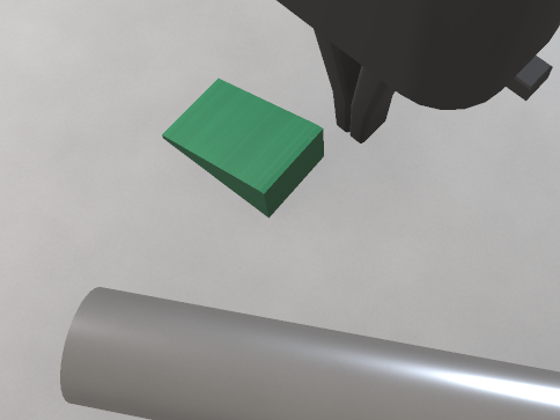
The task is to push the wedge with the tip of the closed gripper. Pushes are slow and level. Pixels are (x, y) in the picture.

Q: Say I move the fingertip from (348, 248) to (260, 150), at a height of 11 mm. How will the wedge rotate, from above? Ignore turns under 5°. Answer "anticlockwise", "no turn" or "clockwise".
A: no turn
